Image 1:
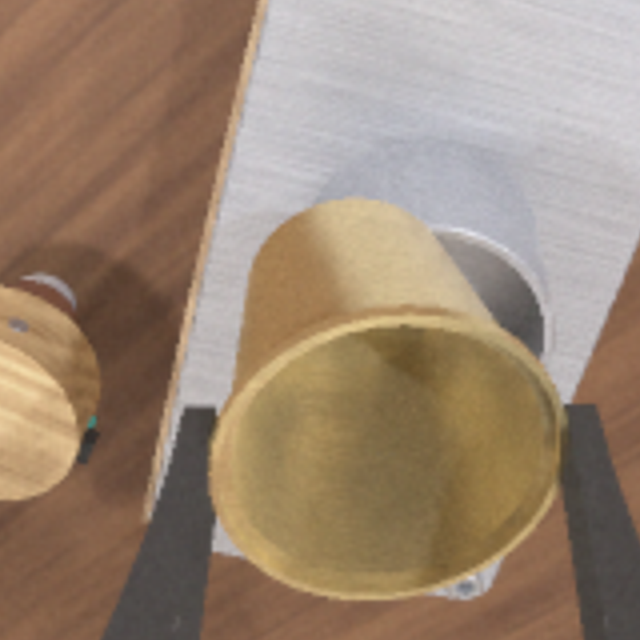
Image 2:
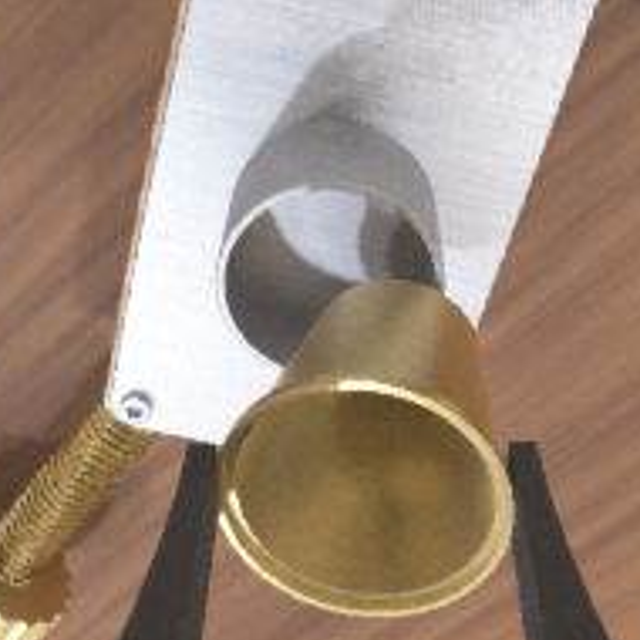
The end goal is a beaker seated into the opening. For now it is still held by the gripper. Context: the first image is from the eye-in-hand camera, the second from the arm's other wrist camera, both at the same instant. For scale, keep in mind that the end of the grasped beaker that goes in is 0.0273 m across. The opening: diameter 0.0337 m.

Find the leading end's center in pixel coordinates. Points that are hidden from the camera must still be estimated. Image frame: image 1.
[348, 288]
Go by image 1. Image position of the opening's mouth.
[425, 340]
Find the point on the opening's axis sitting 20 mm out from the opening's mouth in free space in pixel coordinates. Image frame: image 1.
[428, 427]
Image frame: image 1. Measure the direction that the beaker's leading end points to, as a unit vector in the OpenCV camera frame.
[-0.16, -0.58, 0.80]
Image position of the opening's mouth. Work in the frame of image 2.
[330, 288]
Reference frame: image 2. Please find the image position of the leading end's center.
[396, 354]
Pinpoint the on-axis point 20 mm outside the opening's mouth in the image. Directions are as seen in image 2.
[327, 356]
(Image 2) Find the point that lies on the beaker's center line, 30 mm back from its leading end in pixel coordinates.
[370, 468]
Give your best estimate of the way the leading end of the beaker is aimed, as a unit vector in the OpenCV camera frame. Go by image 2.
[0.14, -0.58, 0.80]
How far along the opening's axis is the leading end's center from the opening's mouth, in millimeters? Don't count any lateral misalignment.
3.1 mm
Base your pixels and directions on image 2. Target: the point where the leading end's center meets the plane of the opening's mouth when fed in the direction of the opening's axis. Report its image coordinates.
[395, 344]
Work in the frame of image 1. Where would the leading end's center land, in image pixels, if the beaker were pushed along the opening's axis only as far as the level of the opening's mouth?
[348, 276]
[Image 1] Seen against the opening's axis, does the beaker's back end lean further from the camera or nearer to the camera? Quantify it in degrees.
0°
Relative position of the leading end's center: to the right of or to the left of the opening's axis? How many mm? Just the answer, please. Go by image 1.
Left, 10.5 mm
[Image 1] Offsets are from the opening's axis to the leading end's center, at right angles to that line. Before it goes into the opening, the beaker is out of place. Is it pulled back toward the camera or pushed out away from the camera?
Pulled back
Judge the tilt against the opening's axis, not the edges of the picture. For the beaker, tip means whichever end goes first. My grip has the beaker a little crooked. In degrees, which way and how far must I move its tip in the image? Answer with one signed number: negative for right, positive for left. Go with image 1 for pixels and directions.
-8°
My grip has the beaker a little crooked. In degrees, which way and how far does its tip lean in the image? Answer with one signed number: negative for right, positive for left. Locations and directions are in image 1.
8°
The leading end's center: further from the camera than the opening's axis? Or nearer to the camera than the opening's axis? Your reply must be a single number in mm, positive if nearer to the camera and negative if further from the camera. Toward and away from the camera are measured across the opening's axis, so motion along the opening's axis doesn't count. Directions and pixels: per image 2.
-10.5
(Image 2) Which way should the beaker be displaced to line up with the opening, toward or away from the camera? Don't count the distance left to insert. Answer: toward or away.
toward
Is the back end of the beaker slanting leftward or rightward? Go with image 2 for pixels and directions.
It slants leftward.
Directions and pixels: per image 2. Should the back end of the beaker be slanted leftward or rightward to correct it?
It should be slanted rightward.
